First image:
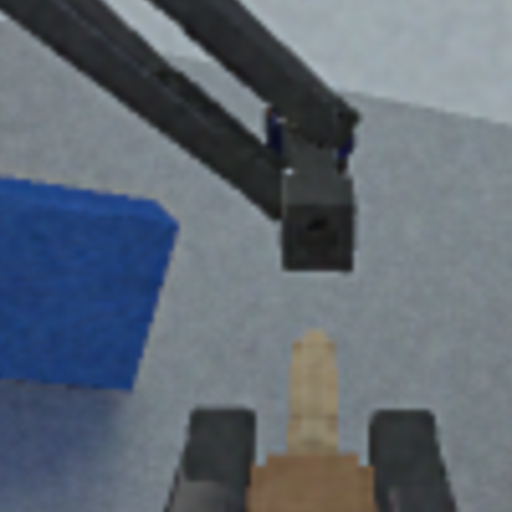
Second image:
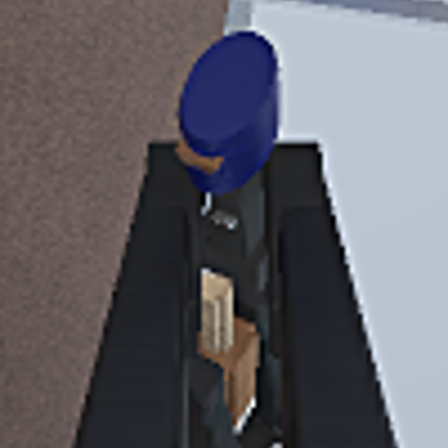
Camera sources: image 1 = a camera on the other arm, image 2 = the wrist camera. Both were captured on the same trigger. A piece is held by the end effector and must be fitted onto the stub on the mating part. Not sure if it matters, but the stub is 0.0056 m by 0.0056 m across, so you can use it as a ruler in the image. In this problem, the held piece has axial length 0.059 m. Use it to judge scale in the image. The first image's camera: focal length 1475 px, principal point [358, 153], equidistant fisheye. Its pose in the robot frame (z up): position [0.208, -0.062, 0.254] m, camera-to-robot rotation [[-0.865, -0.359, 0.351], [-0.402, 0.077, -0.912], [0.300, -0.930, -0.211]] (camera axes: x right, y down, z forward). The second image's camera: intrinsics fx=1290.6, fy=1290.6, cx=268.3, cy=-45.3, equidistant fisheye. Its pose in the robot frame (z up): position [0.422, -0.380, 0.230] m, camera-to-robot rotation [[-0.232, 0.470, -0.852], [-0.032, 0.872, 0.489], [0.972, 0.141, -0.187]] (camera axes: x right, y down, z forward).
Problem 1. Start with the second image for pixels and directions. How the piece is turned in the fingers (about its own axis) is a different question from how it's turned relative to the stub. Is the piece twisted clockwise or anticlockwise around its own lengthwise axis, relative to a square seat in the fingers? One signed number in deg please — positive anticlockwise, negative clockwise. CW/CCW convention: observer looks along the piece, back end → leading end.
-27
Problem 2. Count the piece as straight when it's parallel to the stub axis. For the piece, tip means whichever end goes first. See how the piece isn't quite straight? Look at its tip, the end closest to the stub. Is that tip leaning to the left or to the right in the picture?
Right
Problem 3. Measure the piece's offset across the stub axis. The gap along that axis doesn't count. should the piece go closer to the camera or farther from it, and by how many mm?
farther from the camera, 2.2 mm
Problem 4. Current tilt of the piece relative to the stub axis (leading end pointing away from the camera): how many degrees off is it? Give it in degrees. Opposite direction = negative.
1
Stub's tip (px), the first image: [313, 350]
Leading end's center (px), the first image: [318, 238]
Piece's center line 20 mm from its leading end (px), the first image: [314, 190]
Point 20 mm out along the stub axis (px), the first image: [314, 284]
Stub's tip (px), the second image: [215, 286]
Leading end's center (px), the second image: [243, 251]
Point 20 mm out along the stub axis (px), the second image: [213, 247]
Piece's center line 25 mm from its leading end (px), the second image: [238, 194]
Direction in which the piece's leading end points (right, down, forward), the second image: [0.01, 0.51, 0.86]
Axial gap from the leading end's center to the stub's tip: 24.5 mm
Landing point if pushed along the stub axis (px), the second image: [242, 297]
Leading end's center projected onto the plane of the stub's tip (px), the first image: [318, 314]
